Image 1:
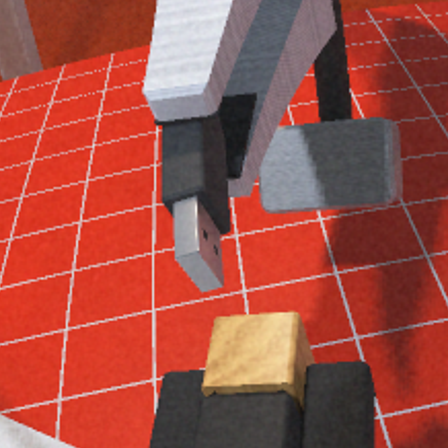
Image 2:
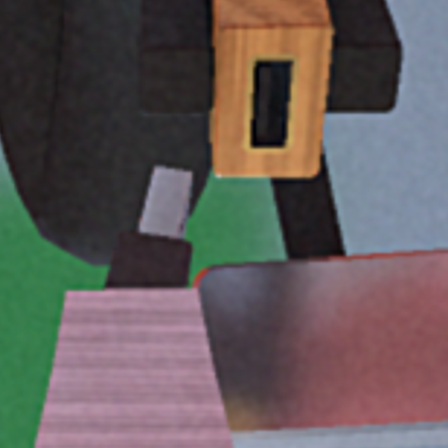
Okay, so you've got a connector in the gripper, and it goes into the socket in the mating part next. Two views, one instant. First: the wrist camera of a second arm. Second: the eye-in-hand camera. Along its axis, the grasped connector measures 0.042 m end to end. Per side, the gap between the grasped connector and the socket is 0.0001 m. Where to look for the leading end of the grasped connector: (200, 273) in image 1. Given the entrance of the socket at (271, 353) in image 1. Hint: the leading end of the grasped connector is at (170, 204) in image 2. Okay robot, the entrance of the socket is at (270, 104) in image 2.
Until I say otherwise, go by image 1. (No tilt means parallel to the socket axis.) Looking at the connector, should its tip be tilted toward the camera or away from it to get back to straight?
toward
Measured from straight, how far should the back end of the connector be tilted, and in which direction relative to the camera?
7°, away from the camera
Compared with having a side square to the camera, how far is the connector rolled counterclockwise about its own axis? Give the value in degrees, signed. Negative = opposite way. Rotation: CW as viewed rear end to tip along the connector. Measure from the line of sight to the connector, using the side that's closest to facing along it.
-21
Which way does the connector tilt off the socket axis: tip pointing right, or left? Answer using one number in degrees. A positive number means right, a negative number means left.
13
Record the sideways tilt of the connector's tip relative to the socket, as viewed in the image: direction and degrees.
Right, 13°
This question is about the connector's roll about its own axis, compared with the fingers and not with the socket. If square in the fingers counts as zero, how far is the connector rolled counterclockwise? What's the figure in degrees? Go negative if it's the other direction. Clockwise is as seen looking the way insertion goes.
-4
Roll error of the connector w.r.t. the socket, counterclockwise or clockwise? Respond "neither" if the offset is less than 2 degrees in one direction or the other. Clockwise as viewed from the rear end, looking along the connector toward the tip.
Clockwise
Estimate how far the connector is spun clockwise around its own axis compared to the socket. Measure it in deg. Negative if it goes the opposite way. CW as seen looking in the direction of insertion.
5
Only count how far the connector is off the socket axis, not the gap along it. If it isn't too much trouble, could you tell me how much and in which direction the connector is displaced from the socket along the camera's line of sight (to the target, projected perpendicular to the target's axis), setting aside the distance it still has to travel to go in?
1.3 mm toward the camera
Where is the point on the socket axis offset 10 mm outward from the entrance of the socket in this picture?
(277, 306)
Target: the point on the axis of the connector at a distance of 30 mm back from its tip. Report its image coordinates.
(194, 145)
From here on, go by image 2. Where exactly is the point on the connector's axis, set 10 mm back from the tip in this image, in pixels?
(155, 264)
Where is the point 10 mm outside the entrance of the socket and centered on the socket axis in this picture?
(276, 144)
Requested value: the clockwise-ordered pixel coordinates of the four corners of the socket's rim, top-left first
(254, 59), (293, 59), (286, 147), (249, 147)
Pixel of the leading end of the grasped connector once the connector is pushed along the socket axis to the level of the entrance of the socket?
(169, 150)
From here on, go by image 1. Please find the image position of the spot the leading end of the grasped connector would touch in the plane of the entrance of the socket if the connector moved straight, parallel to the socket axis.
(186, 334)
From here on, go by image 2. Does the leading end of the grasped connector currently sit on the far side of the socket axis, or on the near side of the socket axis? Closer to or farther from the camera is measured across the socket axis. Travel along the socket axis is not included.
Far side
